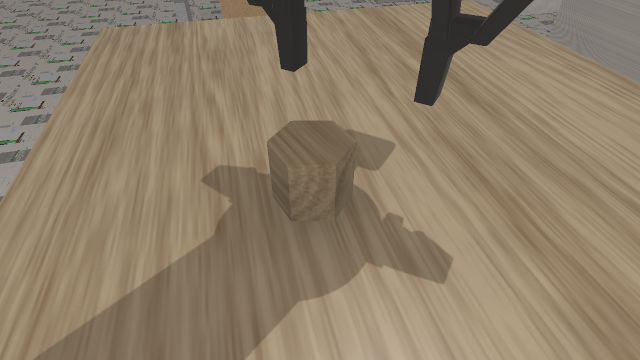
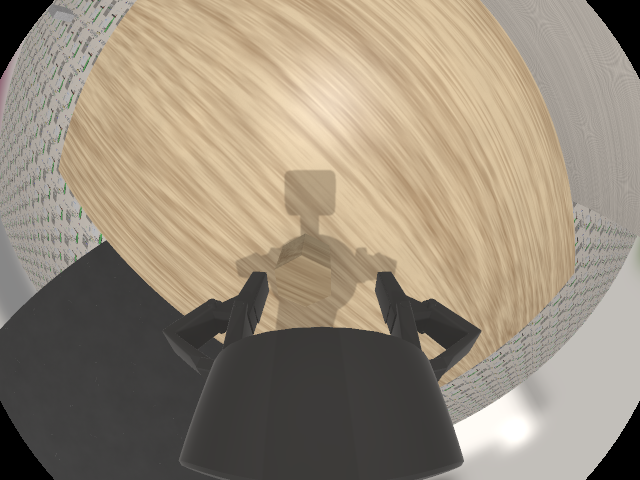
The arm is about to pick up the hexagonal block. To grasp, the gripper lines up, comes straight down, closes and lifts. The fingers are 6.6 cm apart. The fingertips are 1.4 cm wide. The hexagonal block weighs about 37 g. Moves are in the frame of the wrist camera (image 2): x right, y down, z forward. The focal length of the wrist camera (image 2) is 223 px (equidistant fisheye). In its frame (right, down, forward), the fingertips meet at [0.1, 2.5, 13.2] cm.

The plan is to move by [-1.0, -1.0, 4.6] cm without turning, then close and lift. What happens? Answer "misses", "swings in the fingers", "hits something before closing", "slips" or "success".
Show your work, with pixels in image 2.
Open fingertips: [268, 259] and [349, 259]
Their height above the table: 2.4 cm
Way in: clear.
The fingers overlap it by 1.7 cm from their tips.
Width at the pads: 4.2 cm
Once gripped, the pads press on it head-on.
Weight: about 37 g
Center of mass: [305, 269], 1.2 cm horizontally from the middle of where it's gripped
The pads can hold that.
Answer: success

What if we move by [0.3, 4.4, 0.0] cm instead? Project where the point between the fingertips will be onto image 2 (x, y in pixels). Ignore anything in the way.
[326, 348]

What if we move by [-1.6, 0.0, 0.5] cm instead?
[296, 280]

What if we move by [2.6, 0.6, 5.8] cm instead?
[351, 276]

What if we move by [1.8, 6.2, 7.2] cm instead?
[339, 330]

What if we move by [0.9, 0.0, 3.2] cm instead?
[334, 274]

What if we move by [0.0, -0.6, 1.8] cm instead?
[321, 269]

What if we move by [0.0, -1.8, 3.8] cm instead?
[321, 249]
